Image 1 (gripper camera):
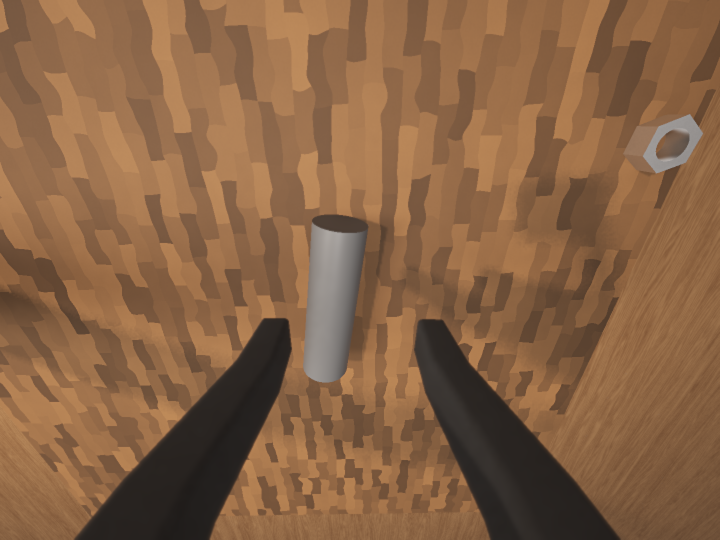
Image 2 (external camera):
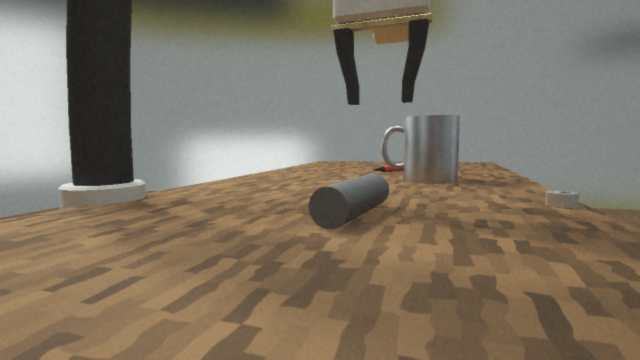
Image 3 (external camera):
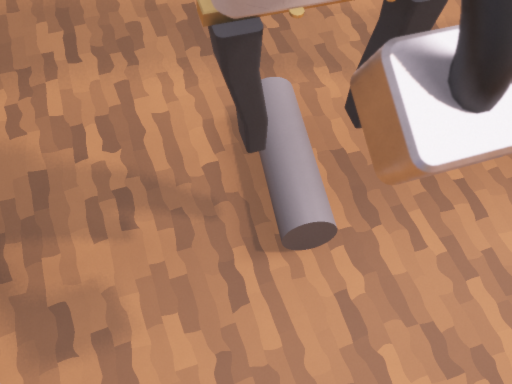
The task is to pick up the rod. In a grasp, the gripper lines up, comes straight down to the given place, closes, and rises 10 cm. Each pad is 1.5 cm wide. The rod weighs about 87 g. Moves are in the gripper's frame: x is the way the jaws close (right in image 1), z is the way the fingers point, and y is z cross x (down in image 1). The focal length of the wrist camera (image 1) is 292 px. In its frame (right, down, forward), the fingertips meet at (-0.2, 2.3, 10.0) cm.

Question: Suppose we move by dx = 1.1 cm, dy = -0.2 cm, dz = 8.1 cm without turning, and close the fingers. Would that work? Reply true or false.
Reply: false

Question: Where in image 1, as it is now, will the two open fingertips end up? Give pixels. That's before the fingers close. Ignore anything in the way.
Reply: (336, 244) and (409, 245)
